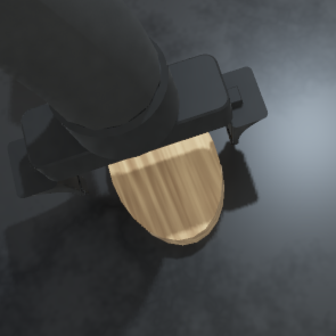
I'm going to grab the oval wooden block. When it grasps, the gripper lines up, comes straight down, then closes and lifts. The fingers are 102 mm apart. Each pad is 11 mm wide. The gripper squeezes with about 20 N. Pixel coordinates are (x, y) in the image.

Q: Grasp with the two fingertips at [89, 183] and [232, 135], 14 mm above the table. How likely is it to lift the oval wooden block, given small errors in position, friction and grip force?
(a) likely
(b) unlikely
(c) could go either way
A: a
